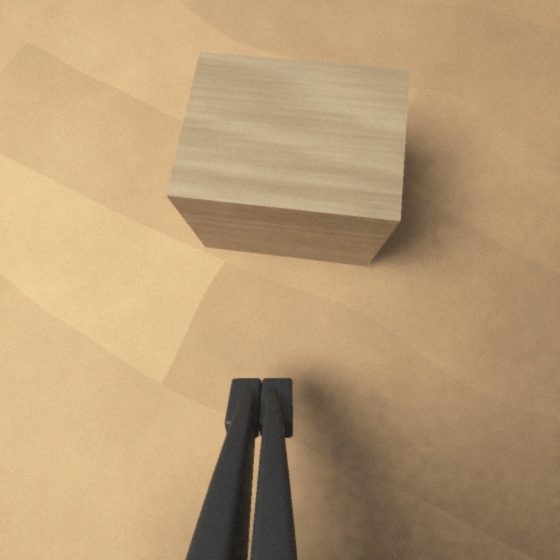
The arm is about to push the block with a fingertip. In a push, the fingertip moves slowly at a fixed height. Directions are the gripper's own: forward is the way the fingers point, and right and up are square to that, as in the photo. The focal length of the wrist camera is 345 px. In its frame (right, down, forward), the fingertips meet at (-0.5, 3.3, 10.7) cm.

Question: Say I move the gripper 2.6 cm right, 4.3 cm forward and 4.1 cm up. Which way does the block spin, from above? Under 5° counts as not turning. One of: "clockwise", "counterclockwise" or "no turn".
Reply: counterclockwise

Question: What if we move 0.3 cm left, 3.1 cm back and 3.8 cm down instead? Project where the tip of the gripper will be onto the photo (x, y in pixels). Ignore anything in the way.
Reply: (255, 555)

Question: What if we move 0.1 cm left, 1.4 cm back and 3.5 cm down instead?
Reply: (263, 489)
